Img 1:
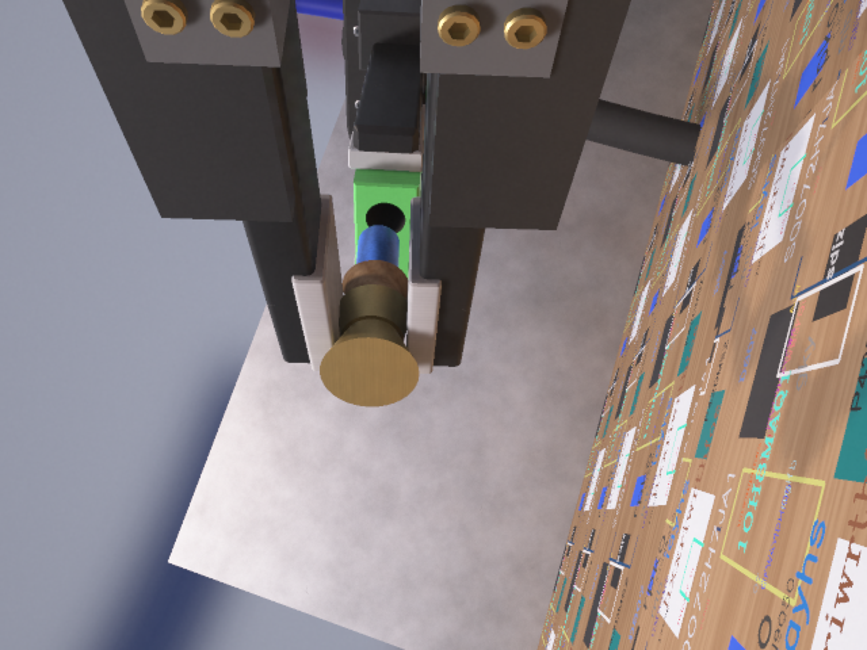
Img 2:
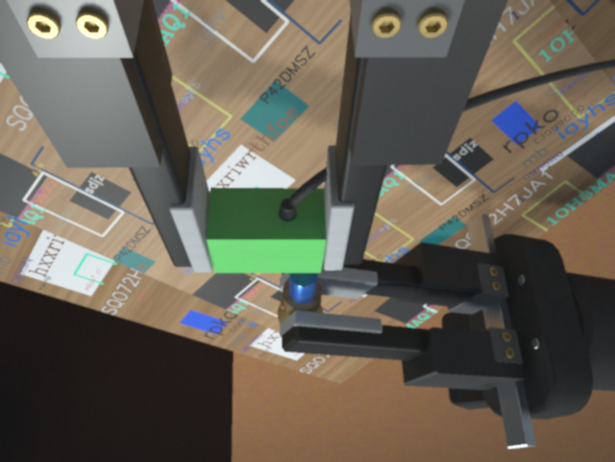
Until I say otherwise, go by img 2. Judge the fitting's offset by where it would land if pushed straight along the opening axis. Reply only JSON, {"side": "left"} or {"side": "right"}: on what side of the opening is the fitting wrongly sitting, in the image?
{"side": "right"}

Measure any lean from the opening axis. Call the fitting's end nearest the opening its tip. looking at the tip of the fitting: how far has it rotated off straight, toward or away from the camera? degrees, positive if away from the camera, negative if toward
-2°
